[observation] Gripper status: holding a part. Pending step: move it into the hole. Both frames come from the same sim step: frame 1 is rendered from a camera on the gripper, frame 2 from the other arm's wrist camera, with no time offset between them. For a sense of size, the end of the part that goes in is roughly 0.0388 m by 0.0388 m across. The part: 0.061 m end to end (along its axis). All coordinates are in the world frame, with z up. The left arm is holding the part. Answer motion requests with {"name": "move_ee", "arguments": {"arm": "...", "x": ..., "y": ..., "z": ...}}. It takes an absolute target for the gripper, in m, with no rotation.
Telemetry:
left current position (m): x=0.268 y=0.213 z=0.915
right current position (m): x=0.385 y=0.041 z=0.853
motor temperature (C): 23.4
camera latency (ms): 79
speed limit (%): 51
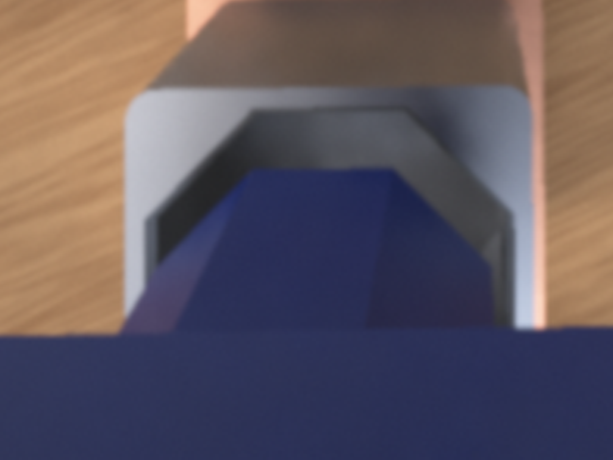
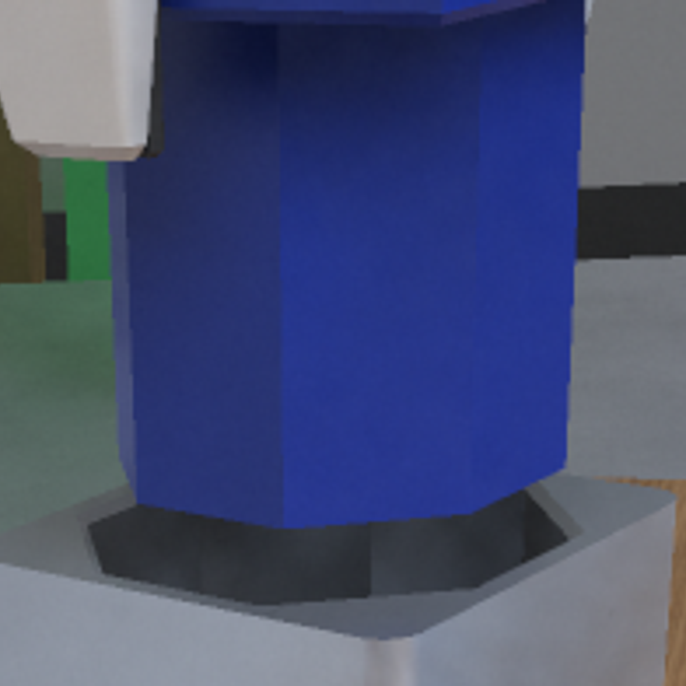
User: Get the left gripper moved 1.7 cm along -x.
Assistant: {"name": "move_ee", "arguments": {"arm": "left", "x": 0.251, "y": 0.213, "z": 0.915}}

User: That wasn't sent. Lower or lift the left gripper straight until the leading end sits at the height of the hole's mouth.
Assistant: {"name": "move_ee", "arguments": {"arm": "left", "x": 0.268, "y": 0.213, "z": 0.909}}
